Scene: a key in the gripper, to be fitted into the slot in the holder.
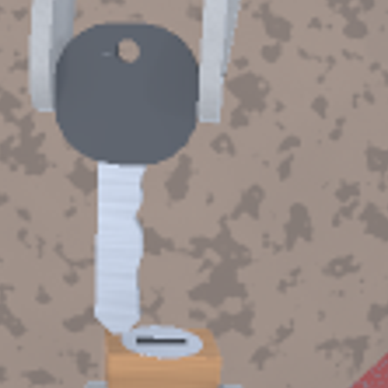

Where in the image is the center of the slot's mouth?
(161, 341)
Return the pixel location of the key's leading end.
(119, 331)
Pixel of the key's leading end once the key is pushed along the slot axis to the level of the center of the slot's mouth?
(119, 335)
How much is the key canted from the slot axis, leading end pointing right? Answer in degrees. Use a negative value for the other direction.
1
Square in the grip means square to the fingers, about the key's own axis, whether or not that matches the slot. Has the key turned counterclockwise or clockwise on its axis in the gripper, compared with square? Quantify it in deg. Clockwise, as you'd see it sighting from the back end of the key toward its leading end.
Unclear from this view: probably between 30° clockwise and 4° counterclockwise. A closer look or another angle would help.
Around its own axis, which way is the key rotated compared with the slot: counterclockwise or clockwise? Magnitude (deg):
Can't tell exactly from this view: probably between 35° clockwise and 1° clockwise. I'd look again from closer, or from another side.
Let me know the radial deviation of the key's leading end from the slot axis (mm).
8.0 mm
